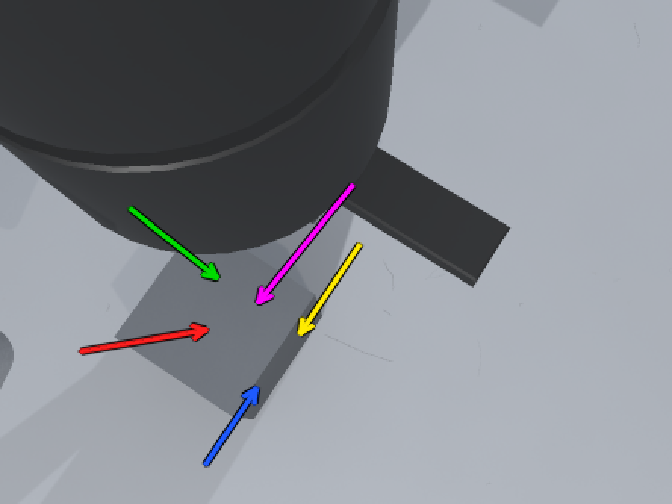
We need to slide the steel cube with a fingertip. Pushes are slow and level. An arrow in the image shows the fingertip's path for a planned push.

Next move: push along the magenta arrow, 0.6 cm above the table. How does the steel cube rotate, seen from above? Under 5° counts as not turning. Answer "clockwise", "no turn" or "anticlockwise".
no turn
